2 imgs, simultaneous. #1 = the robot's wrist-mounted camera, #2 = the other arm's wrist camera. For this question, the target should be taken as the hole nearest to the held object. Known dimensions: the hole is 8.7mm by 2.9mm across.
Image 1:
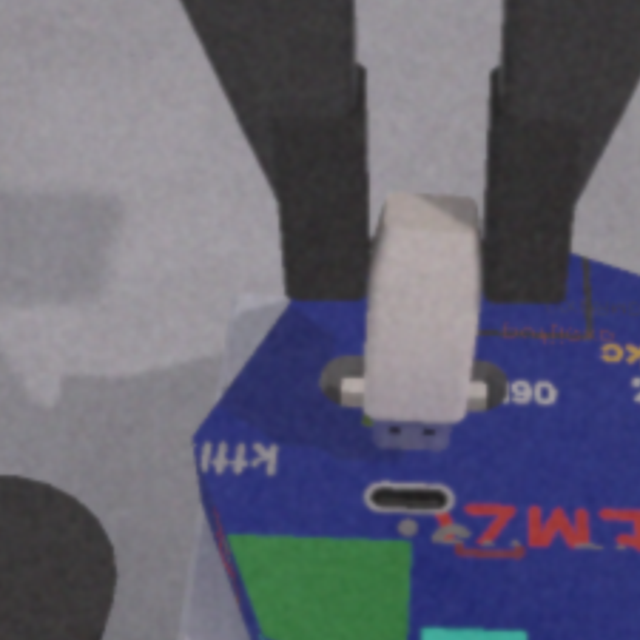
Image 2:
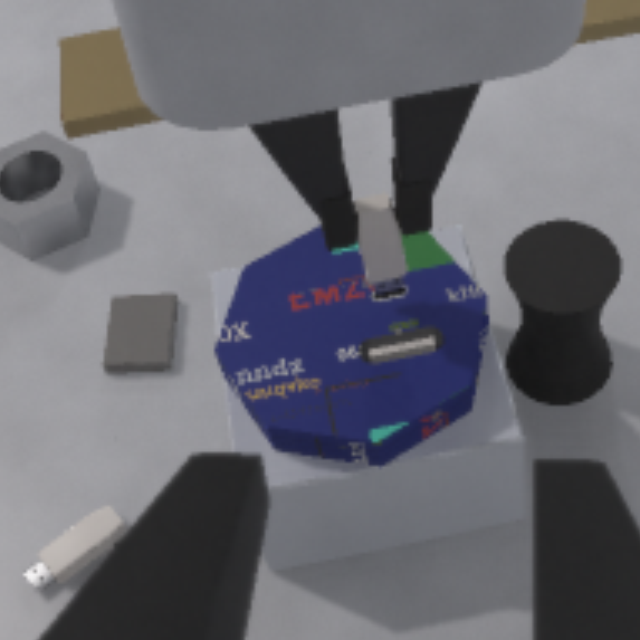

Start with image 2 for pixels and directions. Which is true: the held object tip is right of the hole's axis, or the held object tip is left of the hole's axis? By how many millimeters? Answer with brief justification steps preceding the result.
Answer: Tip at (389, 287), hole at (389, 293)
Gap along the axis ≈ 6.2 mm
Pushed straight in, it lands at (391, 301)
Its miss has a component of 1.1 px right
Scale that way ≈ 3.77 px/mm
Offset = 1.1 / 3.77 = 0.3 mm
Answer: right, 0.3 mm
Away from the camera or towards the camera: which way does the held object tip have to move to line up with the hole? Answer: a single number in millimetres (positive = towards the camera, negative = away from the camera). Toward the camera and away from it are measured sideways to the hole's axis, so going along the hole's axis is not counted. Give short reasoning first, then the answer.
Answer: Image 2: tip at (389, 287), hole at (389, 293)
Image 1: tip at (410, 441), hole at (409, 498)
Let g be the gap along the axis, d the offset away from image 2's camera, and s the offset to the right in image 2
s ≈ 0.3 mm
In image 2 it looks 1.4 mm out along the axis: 0.6 g + 0.8 d = 1.4
In image 1 it looks 6.2 mm out along the axis: 0.61 g - 0.79 d + 0.06 s = 6.2
Solving: g = 6.3 mm, d = -3.0 mm
Answer: -3.0
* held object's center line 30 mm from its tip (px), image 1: (428, 238)
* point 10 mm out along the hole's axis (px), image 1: (411, 440)
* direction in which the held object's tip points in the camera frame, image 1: [-0.08, 0.61, 0.79]
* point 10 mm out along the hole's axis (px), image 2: (385, 270)
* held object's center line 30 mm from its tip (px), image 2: (373, 212)
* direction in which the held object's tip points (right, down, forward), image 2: [0.06, 0.70, 0.71]
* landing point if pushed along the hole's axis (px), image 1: (409, 477)
